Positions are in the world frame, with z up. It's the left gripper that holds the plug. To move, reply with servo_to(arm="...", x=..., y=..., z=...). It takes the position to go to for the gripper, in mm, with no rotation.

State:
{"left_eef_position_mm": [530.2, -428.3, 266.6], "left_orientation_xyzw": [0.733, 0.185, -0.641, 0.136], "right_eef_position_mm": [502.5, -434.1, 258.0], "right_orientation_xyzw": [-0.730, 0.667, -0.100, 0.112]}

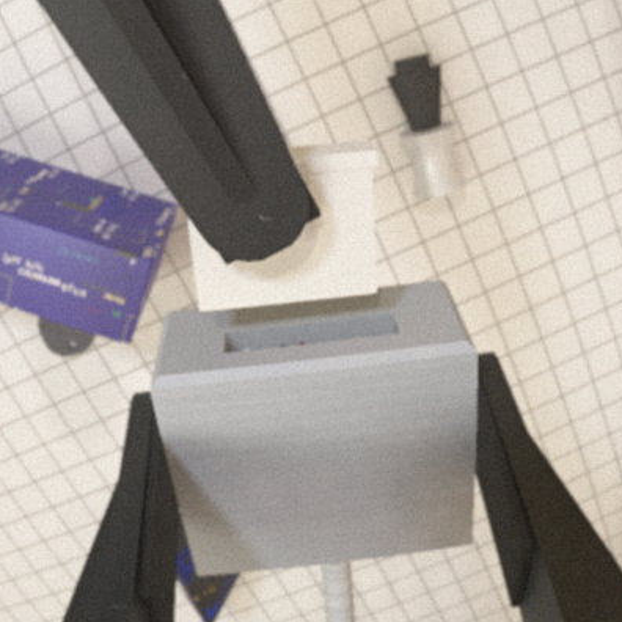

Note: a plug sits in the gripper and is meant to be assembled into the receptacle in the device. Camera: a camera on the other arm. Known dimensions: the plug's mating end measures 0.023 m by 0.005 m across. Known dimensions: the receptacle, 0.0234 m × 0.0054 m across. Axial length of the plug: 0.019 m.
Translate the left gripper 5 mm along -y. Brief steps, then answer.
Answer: Now at [530.2, -428.3, 266.6]
Move by [0.0, -5.0, 0.0]
x: 530.2 + 0.0 = 530.2
y: -428.3 - 5.0 = -433.3
z: 266.6 + 0.0 = 266.6
So: servo_to(arm="left", x=530.2, y=-433.3, z=266.6)
